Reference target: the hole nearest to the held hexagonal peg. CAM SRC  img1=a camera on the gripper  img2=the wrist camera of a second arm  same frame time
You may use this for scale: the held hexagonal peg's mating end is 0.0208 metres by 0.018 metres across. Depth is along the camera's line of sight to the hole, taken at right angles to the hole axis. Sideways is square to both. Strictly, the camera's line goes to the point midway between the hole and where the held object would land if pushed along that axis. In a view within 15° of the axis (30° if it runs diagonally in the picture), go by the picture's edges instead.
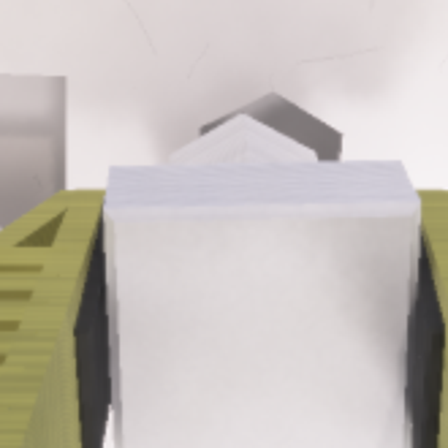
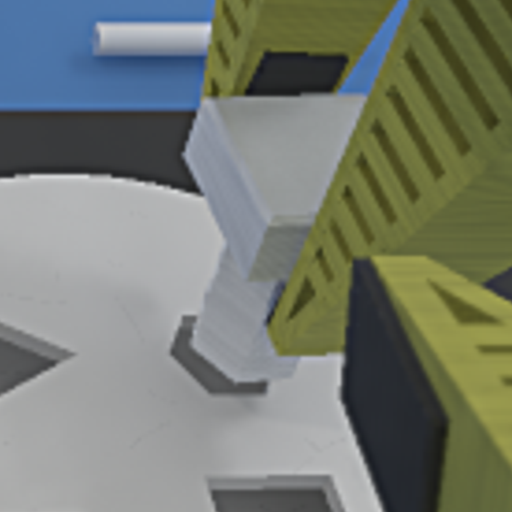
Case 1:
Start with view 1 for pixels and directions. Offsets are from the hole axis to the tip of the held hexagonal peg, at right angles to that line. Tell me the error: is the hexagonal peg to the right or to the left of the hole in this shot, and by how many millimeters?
To the left, 4 millimeters
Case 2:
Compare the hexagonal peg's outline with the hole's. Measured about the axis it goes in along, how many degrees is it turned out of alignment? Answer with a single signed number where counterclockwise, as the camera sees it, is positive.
+3 degrees
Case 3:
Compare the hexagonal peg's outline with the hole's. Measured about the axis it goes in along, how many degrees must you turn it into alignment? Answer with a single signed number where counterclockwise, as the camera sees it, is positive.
-3 degrees
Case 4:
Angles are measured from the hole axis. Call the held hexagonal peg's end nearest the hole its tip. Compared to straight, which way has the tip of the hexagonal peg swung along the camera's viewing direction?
Away from the camera
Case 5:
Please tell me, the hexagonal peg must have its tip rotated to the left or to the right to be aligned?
To the right.
